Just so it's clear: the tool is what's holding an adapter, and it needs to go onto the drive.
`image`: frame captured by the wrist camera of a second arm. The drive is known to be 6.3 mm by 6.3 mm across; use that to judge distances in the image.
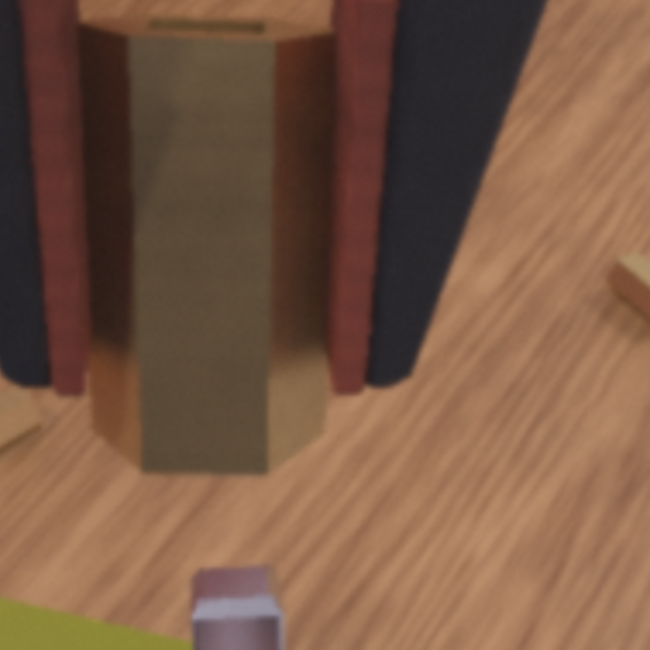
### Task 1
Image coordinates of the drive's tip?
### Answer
(235, 582)
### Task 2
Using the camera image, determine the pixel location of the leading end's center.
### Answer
(209, 436)
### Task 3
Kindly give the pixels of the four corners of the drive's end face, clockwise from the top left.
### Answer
(197, 566), (270, 562), (275, 599), (198, 603)
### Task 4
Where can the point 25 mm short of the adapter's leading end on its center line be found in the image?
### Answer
(207, 37)
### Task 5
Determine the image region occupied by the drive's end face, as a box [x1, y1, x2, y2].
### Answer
[197, 562, 275, 603]
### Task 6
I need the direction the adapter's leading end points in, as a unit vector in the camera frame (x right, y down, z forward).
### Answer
[-0.04, 0.91, 0.42]
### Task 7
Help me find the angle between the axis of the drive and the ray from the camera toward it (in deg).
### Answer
61°
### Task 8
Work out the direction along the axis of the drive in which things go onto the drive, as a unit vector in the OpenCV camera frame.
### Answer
[-0.01, 0.91, 0.42]
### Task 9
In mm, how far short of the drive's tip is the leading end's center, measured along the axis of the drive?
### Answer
11.1 mm
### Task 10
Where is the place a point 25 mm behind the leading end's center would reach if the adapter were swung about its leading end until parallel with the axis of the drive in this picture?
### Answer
(194, 36)
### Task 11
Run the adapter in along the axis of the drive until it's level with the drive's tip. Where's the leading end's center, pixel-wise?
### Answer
(214, 583)
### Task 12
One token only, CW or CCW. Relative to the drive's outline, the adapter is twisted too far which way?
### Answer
CW
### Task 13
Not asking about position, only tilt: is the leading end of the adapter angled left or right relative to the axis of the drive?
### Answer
left
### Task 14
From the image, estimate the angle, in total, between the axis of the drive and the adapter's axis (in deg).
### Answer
2°
